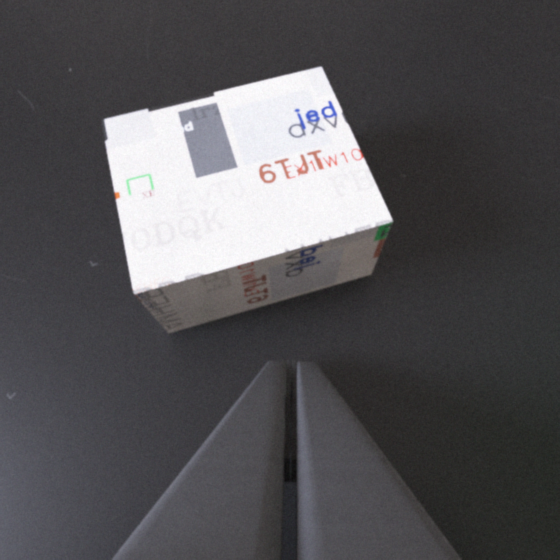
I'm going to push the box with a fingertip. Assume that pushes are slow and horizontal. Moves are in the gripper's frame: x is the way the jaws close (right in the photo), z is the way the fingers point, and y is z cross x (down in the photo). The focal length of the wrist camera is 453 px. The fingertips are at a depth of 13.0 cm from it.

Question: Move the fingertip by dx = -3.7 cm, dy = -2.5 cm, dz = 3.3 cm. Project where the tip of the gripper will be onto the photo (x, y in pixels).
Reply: (181, 240)

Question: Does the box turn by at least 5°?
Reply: Yes
